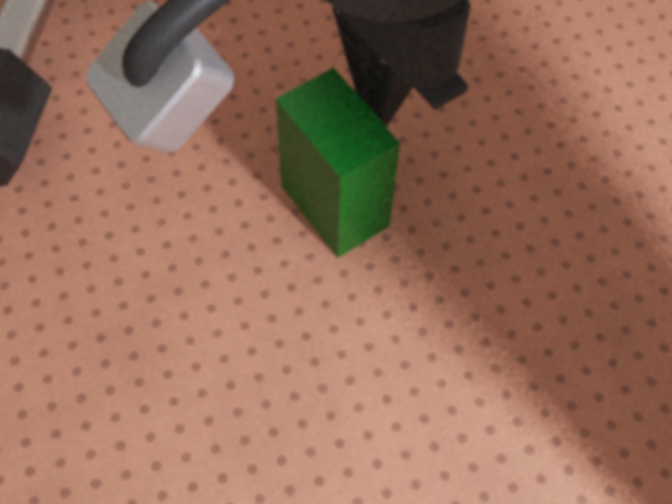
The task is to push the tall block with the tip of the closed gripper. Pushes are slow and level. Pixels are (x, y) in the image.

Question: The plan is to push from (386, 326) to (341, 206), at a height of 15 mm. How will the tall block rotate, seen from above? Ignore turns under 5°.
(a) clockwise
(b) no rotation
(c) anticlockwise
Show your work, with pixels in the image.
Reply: In the image, it goes mostly up.
The center of mass is at (335, 166). Projected to the push's height, it's at (335, 190).
The push's line passes through the center of mass.
Pushing up, through the center of mass, slides it with almost no turn.
Answer: b
